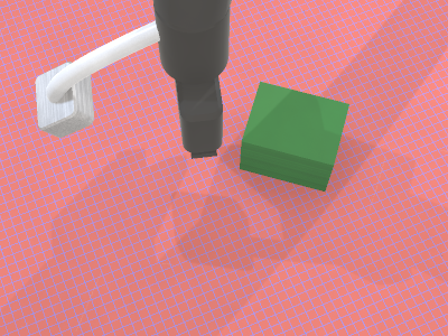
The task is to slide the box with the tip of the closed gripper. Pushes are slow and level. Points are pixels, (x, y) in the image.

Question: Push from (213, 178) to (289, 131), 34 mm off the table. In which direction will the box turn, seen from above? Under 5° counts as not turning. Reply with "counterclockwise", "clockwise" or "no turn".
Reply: clockwise
